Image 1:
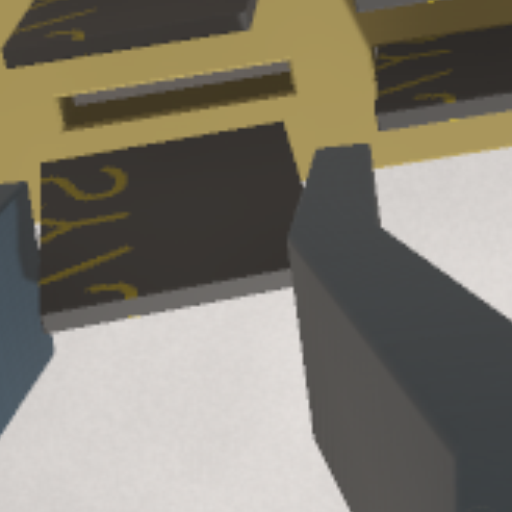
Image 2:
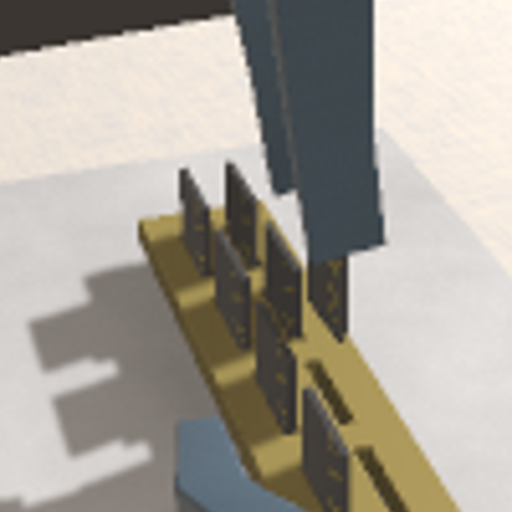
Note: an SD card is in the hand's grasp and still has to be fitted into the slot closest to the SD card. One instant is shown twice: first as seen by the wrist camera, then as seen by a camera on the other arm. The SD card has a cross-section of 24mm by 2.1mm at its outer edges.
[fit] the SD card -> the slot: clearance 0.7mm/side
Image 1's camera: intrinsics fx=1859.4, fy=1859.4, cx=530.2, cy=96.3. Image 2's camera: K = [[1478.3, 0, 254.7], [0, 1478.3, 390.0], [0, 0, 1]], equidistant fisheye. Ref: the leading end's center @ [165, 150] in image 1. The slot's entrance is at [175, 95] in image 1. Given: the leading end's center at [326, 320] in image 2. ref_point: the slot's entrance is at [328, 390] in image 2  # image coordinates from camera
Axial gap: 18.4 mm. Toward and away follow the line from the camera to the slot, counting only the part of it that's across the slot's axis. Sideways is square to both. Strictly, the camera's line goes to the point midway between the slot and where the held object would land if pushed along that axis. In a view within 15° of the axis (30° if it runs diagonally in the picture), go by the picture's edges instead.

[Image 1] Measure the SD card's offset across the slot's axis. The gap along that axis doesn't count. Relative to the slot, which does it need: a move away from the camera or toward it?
away
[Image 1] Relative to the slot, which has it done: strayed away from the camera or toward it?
toward
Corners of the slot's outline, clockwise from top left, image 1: [56, 98], [287, 61], [293, 91], [64, 128]
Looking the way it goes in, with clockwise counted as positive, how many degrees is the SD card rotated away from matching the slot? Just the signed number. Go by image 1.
+3
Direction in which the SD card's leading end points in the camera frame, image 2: [-0.01, 0.90, 0.44]
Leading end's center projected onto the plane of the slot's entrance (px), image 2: [324, 388]
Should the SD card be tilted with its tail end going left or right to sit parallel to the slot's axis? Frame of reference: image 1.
Left
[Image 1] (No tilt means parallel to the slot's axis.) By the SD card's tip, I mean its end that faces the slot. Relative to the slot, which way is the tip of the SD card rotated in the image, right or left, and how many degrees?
Left, 10 degrees
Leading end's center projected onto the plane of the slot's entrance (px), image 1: [185, 90]
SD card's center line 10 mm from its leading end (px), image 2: [327, 278]
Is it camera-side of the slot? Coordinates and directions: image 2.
No.
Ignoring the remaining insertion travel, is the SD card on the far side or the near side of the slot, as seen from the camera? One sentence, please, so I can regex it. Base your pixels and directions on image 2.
It is on the far side.
